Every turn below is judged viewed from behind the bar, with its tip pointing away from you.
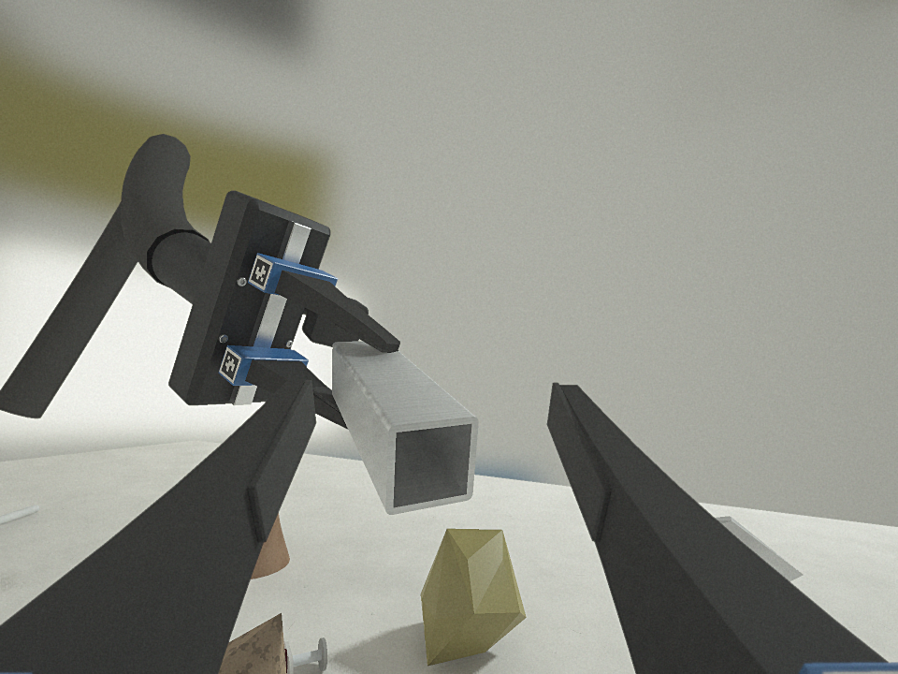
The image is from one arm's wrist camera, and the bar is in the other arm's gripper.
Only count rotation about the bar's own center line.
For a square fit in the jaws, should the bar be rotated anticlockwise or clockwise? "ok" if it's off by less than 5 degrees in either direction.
Anticlockwise

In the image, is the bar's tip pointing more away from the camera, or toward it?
Toward
